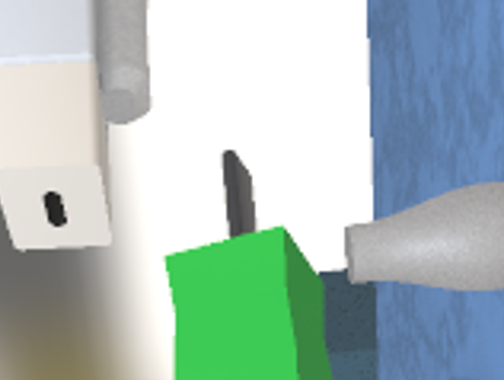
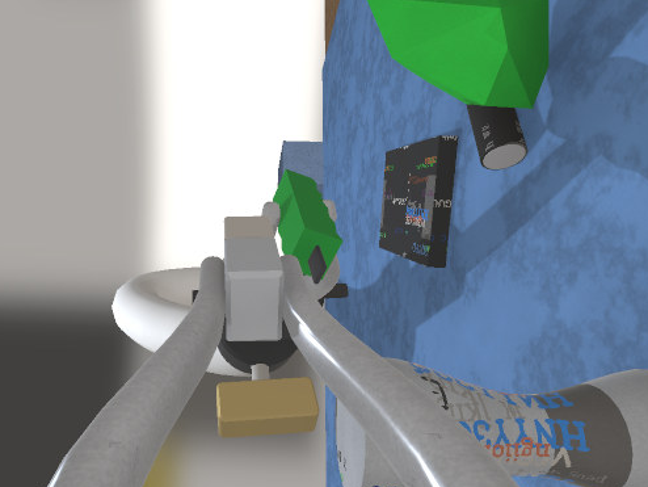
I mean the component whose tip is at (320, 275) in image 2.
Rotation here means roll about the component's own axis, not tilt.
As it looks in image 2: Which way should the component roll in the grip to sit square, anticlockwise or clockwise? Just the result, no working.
Anticlockwise
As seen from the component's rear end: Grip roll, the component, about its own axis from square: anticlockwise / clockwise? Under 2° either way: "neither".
Anticlockwise
